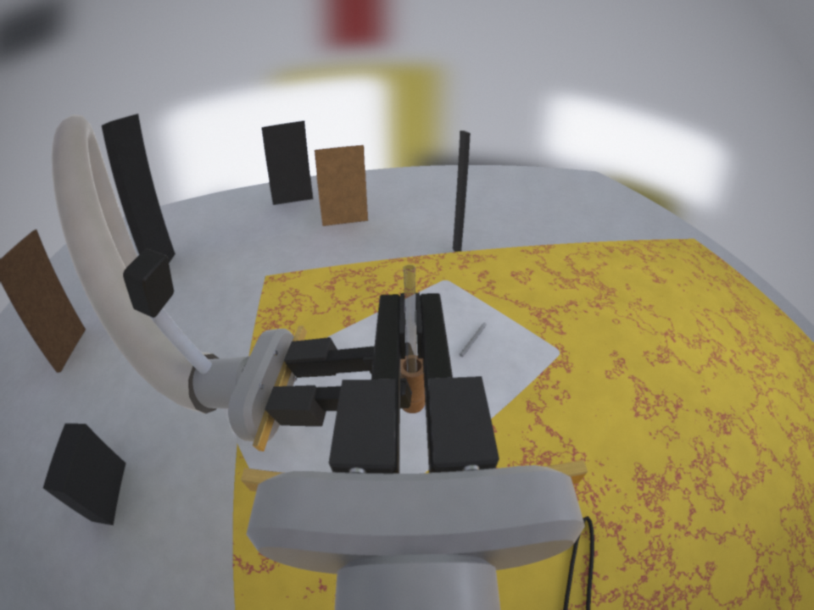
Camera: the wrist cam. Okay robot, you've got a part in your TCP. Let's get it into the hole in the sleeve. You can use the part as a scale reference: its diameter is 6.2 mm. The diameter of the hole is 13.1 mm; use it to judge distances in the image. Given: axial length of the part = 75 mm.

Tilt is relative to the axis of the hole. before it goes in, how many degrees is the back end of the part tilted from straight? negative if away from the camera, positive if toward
-6°

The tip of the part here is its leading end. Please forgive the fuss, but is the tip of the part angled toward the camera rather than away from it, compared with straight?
Yes

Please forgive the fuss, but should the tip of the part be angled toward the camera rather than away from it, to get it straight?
No

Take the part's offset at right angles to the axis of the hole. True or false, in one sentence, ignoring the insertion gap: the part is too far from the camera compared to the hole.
False, it is not too far from the camera.

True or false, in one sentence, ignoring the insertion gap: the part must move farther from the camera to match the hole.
True, it must move farther from the camera.

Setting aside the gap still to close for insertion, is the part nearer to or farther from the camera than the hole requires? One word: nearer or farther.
nearer
